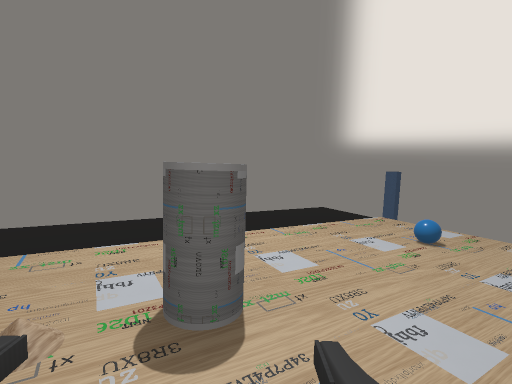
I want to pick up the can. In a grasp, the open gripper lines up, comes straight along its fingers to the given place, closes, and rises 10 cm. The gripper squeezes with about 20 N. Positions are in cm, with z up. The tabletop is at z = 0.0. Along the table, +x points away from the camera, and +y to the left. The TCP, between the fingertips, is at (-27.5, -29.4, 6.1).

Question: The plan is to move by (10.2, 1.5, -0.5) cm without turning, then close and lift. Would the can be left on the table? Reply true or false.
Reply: true

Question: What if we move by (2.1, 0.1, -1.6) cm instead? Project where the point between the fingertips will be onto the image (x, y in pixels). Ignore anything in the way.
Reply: (184, 351)

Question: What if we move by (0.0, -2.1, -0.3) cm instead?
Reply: (234, 358)

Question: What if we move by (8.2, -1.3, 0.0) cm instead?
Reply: (232, 262)

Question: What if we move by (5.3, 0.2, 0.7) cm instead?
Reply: (198, 268)
